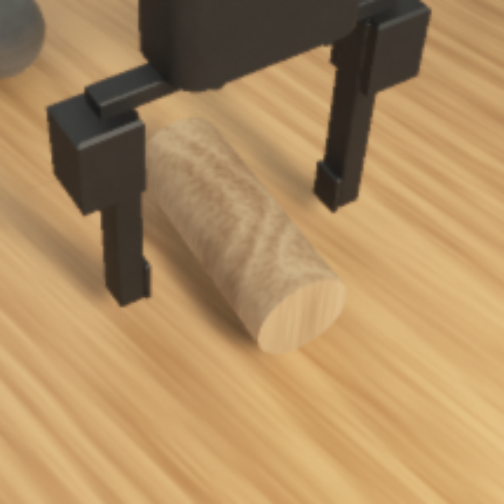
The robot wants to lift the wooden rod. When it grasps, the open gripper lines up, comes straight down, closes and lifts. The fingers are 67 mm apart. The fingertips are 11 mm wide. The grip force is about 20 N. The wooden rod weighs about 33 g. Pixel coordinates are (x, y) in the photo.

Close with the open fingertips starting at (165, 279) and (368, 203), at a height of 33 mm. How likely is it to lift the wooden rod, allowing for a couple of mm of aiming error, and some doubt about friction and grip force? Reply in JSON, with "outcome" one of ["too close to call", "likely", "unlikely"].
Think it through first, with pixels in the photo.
Way in: clear.
Between the pads: nothing. They close 3 mm short of it.
Answer: {"outcome": "unlikely"}
